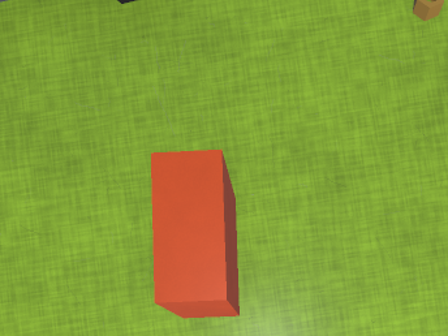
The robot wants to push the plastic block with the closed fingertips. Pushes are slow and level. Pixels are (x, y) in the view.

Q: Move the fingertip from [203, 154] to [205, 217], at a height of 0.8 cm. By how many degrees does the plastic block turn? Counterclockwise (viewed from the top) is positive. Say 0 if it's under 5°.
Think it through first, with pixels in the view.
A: In the view, it goes mostly down.
The center of mass is at [200, 243]. Projected to the push's height, it's at [206, 253].
The push's line passes through the center of mass.
Pushing down, through the center of mass, slides it with almost no turn.
Answer: 0
